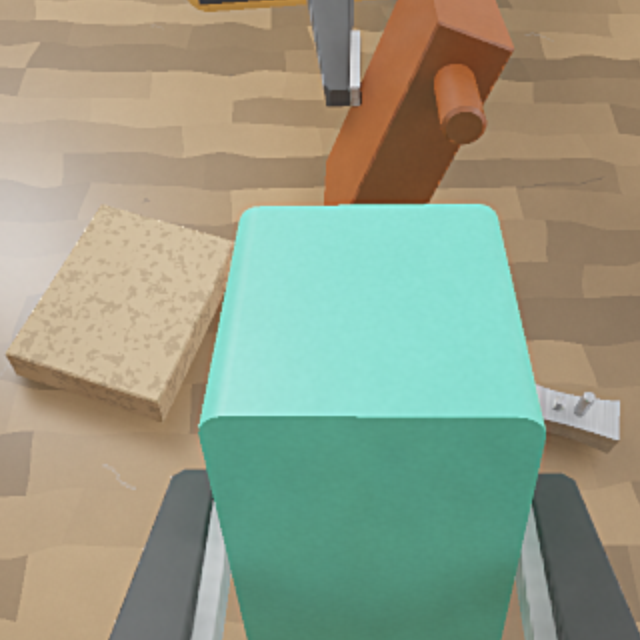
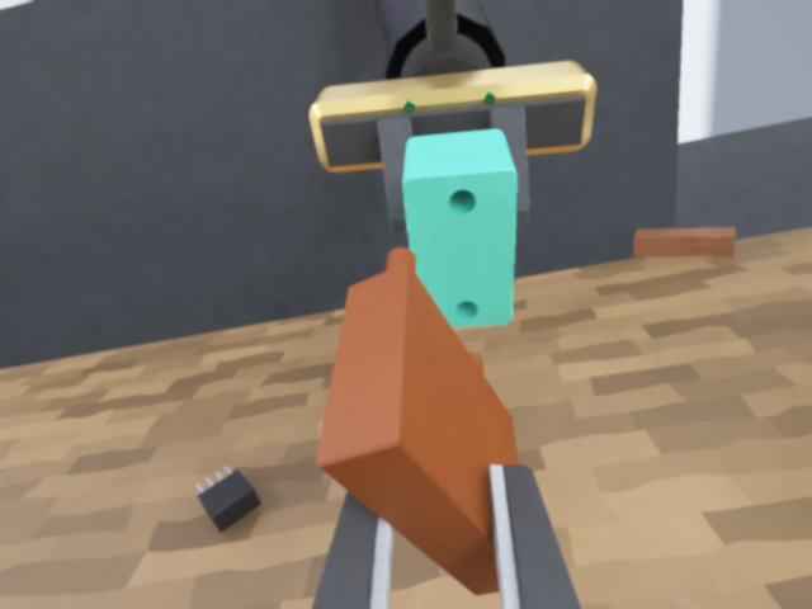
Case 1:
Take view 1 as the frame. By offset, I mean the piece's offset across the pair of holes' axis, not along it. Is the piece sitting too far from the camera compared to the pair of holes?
No
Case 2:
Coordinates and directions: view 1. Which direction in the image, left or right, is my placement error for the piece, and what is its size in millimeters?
Right, 8 mm
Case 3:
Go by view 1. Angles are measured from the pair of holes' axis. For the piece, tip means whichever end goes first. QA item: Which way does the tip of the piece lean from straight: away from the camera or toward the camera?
The tip leans 2° toward the camera.
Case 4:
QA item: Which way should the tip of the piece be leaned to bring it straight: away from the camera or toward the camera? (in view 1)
The tip should be leaned 2° away from the camera.
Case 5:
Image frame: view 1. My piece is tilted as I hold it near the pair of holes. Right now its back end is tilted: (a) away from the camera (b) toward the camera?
a
